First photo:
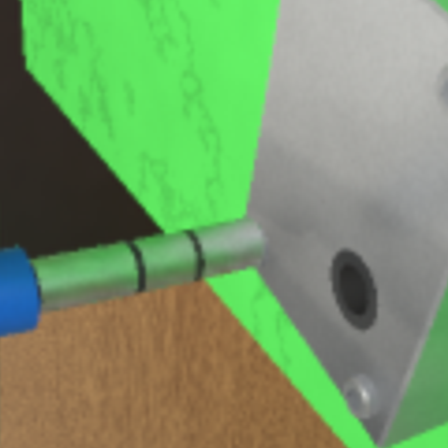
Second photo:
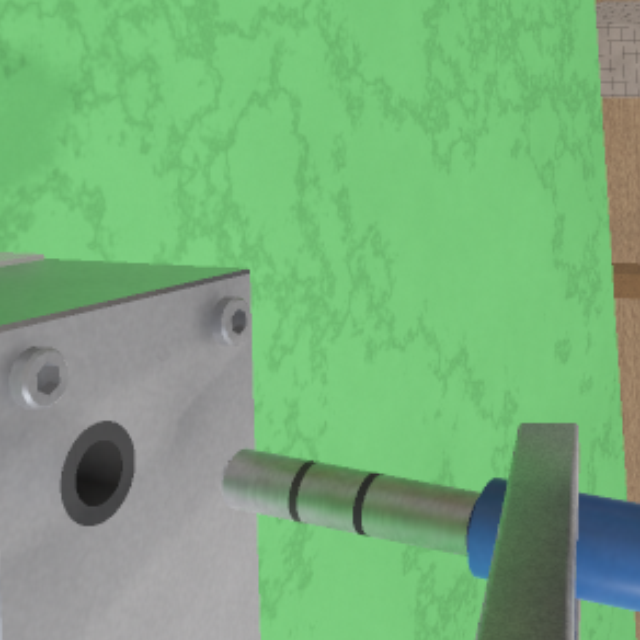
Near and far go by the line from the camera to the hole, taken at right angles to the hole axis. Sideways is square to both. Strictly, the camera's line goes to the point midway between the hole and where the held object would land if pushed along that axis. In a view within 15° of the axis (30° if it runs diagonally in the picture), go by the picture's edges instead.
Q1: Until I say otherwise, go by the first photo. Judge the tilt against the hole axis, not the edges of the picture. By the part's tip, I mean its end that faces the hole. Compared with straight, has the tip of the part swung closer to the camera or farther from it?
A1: farther

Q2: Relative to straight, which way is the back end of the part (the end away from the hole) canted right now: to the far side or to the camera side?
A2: Camera side

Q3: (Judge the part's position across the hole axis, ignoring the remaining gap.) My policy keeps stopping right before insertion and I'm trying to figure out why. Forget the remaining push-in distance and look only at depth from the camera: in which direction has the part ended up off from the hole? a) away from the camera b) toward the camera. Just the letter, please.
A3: a

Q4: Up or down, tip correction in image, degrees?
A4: Up 2°

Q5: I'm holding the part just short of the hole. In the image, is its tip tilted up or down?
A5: Down

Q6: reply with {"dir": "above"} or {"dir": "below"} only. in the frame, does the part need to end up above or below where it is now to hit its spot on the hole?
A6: {"dir": "below"}

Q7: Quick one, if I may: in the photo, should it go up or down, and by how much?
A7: Down, 9 mm
